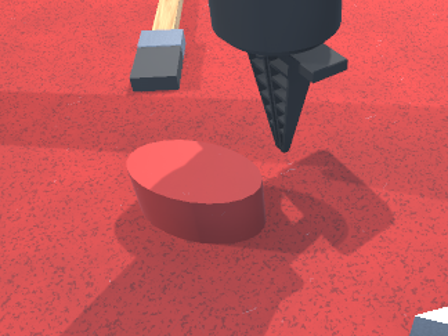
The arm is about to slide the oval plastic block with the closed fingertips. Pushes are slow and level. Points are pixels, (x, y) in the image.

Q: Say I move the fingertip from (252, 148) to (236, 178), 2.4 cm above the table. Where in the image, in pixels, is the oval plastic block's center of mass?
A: (198, 191)

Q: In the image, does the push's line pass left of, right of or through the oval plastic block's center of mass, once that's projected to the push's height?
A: Right of it

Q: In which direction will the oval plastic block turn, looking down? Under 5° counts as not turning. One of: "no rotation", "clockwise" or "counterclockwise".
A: clockwise
